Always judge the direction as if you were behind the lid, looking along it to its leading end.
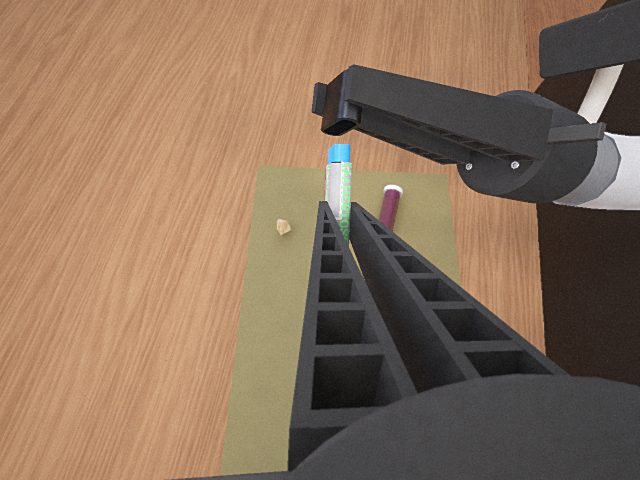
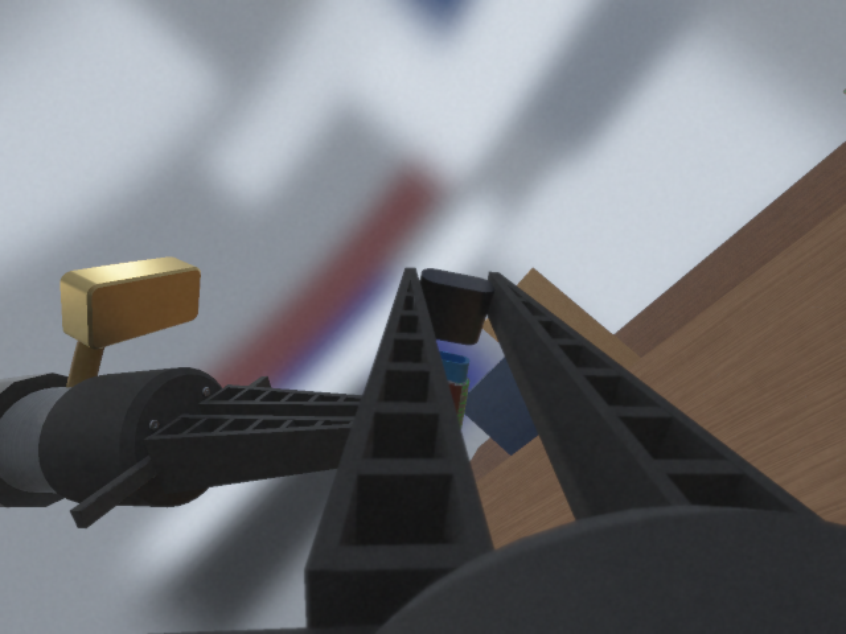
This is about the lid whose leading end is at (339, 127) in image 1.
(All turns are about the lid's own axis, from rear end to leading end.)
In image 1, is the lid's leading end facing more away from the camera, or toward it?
Toward
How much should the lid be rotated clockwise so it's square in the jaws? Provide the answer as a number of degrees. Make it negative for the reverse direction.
-5
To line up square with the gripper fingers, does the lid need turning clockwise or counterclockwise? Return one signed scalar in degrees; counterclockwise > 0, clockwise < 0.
5
